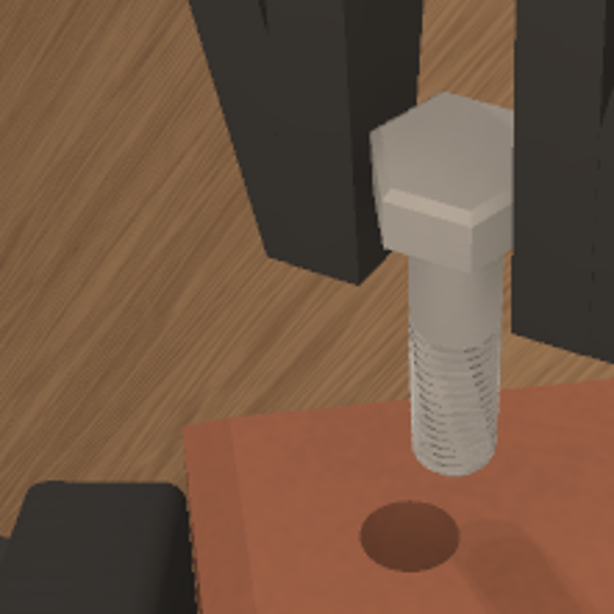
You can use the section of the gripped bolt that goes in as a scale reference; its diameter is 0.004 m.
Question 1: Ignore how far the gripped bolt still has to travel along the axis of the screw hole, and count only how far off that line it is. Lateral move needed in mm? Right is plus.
-2 mm
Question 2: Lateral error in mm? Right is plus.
2 mm
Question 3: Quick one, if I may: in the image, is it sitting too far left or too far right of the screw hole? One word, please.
right
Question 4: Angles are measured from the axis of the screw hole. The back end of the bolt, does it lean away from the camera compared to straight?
No
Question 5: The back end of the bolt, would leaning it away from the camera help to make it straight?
Yes
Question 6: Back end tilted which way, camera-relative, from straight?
Toward the camera.
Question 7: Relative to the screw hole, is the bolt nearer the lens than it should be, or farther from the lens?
Farther
